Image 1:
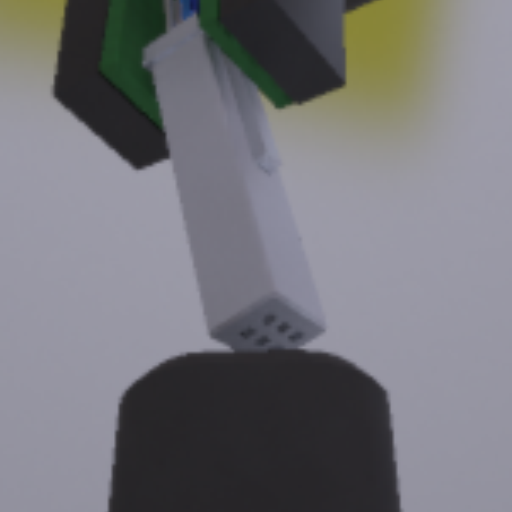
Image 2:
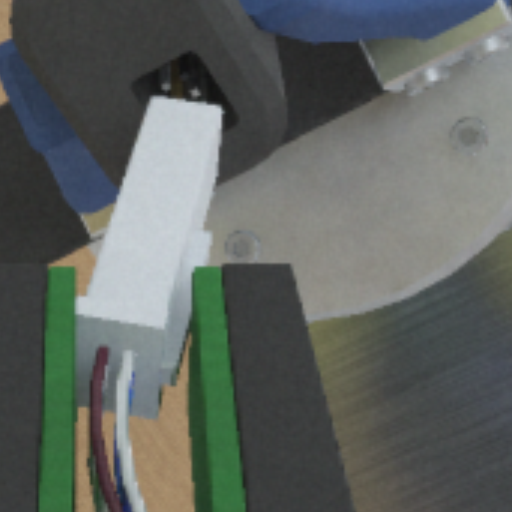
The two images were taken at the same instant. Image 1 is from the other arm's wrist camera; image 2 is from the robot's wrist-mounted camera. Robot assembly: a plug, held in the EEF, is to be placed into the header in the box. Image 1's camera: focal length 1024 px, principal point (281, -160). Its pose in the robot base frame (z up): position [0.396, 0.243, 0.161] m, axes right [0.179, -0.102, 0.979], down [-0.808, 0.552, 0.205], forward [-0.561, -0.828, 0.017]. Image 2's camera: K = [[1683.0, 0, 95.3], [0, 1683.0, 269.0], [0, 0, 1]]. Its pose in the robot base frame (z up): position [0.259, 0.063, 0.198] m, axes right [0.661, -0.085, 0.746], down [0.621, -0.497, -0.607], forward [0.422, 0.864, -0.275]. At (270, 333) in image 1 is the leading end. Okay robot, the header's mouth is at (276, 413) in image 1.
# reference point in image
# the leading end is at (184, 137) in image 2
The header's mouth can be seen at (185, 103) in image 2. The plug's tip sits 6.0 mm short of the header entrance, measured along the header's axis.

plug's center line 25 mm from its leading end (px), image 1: (206, 93)
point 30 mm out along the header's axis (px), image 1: (270, 93)
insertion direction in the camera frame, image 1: [0.02, 0.57, -0.82]
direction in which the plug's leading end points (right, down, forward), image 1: [0.26, 0.55, -0.80]
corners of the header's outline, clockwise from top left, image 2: (126, 84), (194, 47), (242, 122), (176, 156)
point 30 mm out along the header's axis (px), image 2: (198, 291)
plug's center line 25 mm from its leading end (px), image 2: (128, 324)
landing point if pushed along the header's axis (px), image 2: (181, 104)
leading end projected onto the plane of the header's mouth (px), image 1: (271, 414)
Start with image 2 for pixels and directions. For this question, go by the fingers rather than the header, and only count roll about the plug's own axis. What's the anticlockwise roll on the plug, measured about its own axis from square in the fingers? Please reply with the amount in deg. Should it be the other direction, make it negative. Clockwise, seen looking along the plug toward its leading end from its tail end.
-1.5
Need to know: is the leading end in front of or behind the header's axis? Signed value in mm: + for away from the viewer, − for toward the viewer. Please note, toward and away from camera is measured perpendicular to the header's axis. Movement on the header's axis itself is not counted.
0
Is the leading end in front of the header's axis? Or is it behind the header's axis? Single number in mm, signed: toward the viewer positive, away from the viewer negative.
0
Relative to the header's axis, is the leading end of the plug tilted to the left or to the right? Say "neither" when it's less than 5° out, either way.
right
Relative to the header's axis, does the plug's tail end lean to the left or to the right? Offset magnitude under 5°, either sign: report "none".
left
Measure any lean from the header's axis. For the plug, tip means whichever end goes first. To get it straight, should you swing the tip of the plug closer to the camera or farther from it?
farther
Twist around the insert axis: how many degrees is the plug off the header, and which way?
34.1°, clockwise
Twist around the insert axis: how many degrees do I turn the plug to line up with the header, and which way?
34.1°, counterclockwise
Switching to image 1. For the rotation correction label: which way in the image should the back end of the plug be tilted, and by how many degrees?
Right, 13.5°
